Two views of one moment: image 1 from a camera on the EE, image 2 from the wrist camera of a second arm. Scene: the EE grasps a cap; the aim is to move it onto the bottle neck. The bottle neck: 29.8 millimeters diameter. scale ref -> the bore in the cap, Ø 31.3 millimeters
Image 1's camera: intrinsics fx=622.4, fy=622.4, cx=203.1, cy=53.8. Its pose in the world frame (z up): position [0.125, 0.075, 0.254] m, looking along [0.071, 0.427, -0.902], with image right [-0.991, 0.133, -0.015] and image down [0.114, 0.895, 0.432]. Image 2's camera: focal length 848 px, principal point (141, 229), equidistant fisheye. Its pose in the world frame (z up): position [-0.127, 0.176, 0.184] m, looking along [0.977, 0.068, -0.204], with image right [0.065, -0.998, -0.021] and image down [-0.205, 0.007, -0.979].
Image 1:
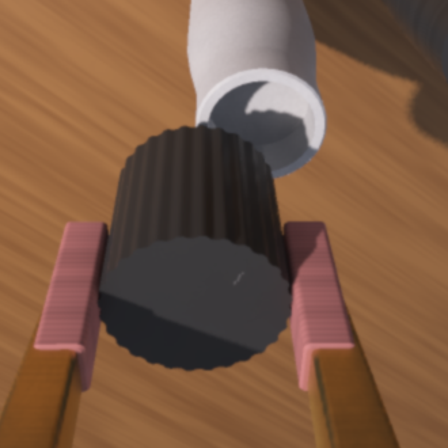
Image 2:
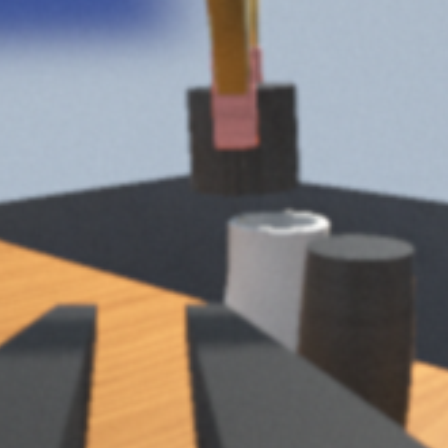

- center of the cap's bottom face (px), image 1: (196, 189)
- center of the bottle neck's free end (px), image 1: (261, 128)
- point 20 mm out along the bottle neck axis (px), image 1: (268, 182)
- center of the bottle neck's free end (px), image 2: (278, 220)
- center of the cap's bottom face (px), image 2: (246, 186)
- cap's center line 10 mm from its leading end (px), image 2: (244, 155)
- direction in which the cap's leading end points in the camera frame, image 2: [0.07, 0.97, 0.21]
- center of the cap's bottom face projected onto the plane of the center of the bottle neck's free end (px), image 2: (246, 211)
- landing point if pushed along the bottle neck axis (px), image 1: (197, 167)
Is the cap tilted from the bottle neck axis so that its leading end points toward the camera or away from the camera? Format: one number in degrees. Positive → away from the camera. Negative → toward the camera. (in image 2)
1
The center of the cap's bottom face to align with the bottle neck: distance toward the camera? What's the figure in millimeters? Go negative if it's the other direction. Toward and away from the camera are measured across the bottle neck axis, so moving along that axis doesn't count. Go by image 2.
15.2
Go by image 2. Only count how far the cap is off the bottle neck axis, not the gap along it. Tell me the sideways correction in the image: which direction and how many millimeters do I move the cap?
Right, 10.2 mm
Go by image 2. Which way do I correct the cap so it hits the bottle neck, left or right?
right
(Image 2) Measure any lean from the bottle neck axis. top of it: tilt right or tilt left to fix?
right
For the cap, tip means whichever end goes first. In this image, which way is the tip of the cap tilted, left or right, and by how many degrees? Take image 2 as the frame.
Right, 3 degrees
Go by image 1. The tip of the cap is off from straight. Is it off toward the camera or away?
toward
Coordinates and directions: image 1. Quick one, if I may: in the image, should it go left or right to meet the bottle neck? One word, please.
right
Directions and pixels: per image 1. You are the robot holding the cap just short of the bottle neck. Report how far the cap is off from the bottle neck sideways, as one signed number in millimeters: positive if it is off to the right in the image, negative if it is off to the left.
-15.1 mm
